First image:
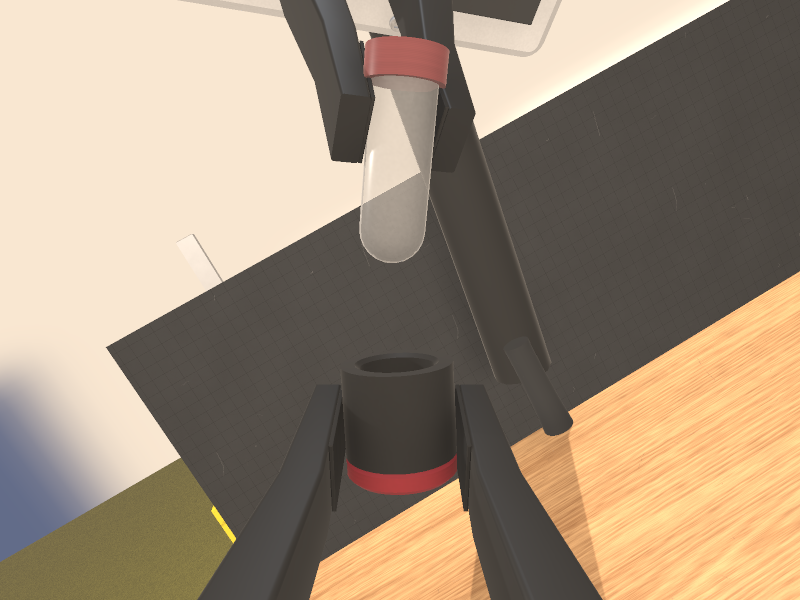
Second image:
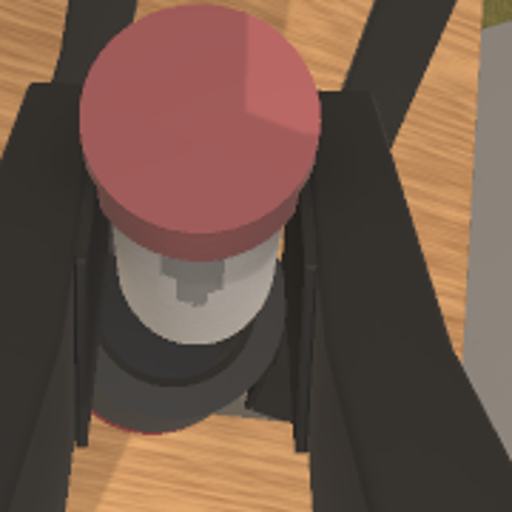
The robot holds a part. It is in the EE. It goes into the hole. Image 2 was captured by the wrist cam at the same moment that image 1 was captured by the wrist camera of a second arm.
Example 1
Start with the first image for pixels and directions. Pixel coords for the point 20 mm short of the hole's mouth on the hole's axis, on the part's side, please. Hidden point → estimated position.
x=391, y=267
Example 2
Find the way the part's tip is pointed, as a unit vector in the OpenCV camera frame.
[-0.09, 0.98, 0.20]
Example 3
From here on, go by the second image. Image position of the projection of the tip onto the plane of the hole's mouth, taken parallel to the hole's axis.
x=171, y=315
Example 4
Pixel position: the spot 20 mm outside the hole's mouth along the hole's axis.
x=196, y=264
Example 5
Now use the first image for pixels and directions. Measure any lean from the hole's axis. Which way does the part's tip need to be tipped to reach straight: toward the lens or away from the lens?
Toward the lens, by 5°.
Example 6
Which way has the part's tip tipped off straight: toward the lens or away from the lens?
Away from the lens, by 5°.
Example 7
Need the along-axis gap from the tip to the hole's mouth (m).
0.021 m
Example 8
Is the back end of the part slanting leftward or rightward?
It slants rightward.
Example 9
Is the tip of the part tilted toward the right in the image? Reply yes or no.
no
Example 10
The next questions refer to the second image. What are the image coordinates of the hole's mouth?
x=173, y=297
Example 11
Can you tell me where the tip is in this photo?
x=195, y=283
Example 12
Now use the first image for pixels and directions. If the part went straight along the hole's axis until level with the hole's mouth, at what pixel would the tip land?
x=395, y=360
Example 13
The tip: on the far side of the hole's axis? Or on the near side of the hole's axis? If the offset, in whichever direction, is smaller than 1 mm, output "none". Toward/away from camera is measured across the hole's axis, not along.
far side
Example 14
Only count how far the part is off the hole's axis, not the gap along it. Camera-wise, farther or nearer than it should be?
Farther
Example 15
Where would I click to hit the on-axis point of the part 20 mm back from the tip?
x=397, y=164
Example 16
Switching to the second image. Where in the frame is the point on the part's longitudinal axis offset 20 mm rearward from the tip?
x=197, y=214
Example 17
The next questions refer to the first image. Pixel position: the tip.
x=389, y=262
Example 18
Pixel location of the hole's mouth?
x=396, y=362
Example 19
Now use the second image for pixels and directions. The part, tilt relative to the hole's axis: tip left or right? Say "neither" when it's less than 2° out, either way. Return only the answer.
right
